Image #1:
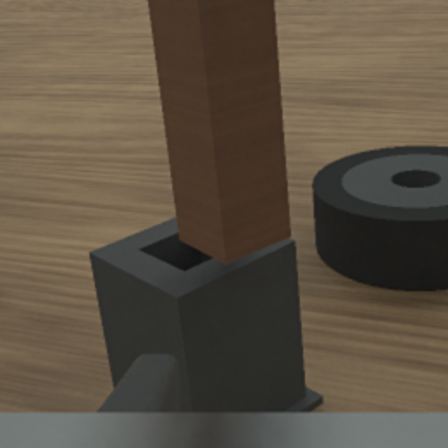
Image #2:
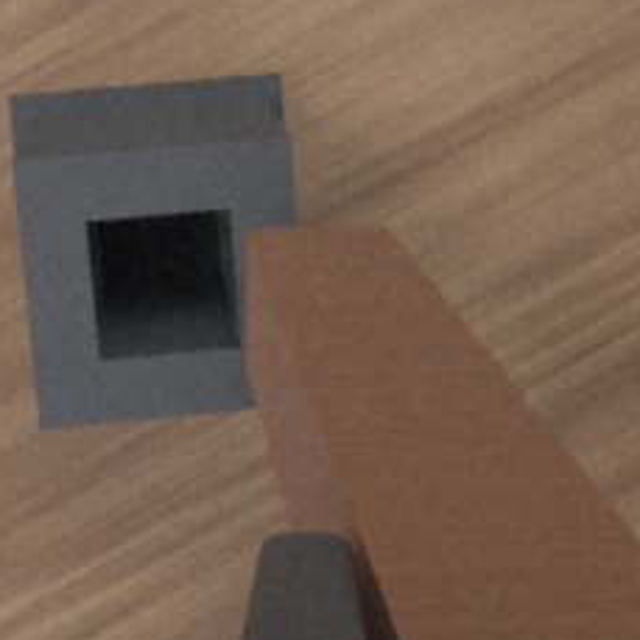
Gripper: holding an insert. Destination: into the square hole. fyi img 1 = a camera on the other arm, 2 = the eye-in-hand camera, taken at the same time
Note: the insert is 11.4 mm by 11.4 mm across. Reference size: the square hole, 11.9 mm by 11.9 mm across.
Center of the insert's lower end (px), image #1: (234, 238)
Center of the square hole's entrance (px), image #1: (191, 246)
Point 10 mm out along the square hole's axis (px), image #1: (183, 186)
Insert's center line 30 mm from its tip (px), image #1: (212, 23)
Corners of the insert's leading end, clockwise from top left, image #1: (179, 239), (242, 215), (291, 236), (226, 264)
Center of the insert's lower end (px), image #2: (316, 296)
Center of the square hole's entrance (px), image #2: (164, 285)
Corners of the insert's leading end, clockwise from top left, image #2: (245, 228), (387, 226), (385, 363), (246, 366)
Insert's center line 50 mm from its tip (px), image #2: (426, 523)
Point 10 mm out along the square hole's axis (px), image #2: (167, 314)
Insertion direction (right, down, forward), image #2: [-0.08, -0.18, 0.98]
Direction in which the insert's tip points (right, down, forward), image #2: [-0.08, -0.18, 0.98]
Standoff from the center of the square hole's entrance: 5 mm
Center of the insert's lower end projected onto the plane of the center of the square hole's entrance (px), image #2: (309, 282)
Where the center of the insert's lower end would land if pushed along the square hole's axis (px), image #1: (238, 271)

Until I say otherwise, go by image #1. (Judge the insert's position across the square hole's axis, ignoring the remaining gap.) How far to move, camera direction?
10 mm away from the camera.

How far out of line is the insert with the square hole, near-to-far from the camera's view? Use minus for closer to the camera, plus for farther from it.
-10 mm

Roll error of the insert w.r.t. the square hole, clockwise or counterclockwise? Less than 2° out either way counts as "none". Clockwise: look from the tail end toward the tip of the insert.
Clockwise

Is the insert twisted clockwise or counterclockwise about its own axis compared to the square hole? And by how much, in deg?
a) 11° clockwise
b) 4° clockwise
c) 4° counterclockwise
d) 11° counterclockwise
b

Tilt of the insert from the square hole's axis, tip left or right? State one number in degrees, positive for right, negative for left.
0

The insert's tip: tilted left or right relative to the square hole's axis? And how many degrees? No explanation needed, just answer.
0°
